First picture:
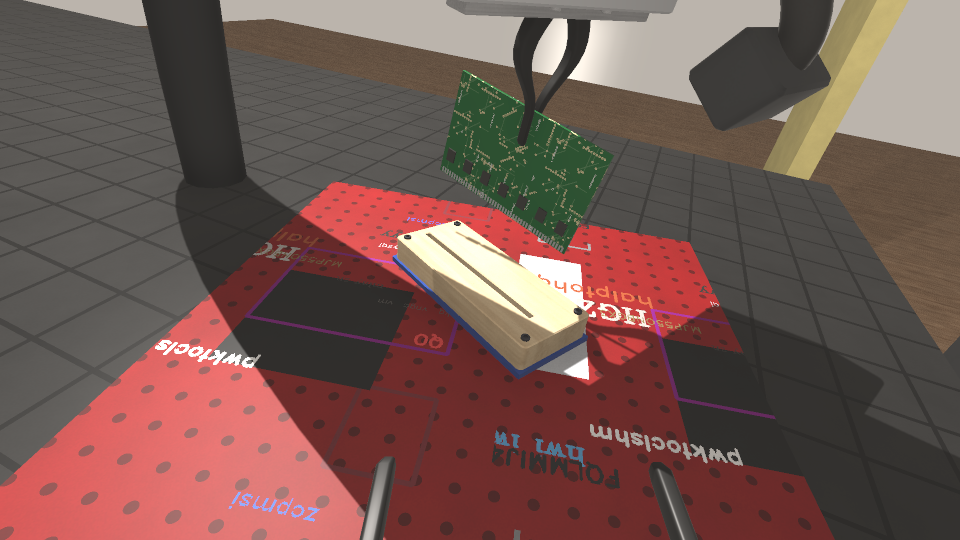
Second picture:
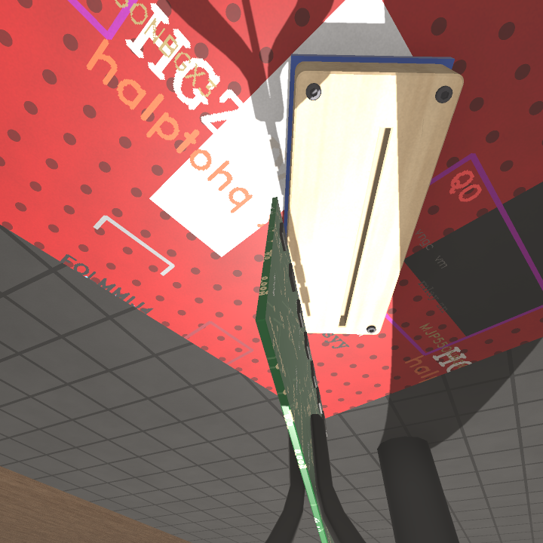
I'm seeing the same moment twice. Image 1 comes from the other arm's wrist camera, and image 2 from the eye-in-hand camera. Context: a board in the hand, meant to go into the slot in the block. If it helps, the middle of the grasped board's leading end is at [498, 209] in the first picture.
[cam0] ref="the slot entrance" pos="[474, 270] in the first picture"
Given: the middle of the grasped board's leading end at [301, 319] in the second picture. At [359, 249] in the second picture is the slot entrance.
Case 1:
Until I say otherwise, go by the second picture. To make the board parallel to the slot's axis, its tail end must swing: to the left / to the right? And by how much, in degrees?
Left, 1°
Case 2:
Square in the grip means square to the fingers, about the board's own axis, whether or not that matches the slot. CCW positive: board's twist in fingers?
+13°
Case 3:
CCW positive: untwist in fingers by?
-13°
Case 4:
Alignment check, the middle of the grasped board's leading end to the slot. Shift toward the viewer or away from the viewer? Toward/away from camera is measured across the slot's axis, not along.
Toward
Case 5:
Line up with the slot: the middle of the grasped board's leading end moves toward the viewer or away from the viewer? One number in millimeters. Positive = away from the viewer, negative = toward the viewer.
-6.0
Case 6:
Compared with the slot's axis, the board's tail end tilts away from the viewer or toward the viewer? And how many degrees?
Toward, 11°
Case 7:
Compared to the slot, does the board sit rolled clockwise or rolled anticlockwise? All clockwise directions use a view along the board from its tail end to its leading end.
Anticlockwise
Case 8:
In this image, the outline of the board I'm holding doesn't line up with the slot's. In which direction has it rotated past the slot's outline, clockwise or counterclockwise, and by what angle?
Counterclockwise, 14°.
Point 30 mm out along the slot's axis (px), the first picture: [480, 226]
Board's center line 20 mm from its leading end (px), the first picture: [508, 181]
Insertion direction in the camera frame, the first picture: [-0.11, 0.82, 0.56]
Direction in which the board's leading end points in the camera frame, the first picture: [-0.25, 0.71, 0.65]
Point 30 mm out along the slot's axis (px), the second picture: [373, 299]
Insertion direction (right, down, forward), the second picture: [0.03, -0.65, 0.76]
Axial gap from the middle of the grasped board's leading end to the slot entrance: 29.6 mm
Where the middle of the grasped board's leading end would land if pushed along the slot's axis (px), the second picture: [299, 269]
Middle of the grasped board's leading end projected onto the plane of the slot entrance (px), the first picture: [492, 250]
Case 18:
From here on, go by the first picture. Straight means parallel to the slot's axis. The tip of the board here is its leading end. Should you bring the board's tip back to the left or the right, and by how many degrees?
The right, 9°
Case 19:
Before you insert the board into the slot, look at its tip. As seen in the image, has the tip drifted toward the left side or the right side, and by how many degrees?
The left side, 9 degrees
